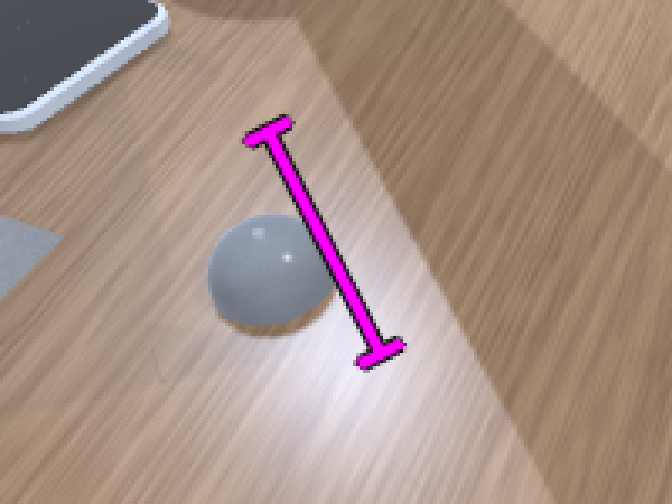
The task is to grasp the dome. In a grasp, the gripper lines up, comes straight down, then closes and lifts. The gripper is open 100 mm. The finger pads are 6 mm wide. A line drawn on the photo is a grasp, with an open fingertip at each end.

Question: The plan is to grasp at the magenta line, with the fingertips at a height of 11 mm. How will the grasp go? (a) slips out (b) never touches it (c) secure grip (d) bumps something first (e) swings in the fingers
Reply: a
